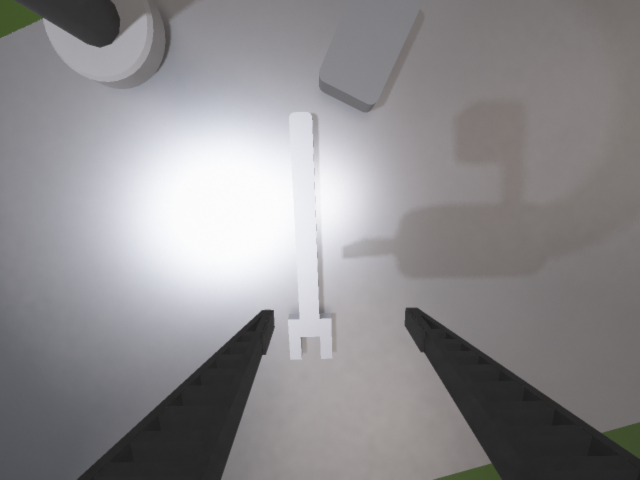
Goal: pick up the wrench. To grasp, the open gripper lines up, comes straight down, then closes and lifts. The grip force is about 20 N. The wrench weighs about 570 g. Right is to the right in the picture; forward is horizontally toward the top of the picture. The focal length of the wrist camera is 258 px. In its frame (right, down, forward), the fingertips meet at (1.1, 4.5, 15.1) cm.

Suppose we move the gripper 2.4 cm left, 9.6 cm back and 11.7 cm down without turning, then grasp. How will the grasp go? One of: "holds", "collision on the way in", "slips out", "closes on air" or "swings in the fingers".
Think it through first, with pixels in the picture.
Open fingertips: (274, 344) and (343, 343)
Their height above the table: 0.7 cm
Way in: clear.
The fingers overlap it by 0.6 cm from their tips.
Width at the pads: 4.5 cm
Once gripped, the pads press on it head-on.
Weight: about 570 g
Center of mass: (307, 257), 9.9 cm horizontally from the middle of where it's gripped
That's more twist than the pads can resist.
Answer: swings in the fingers
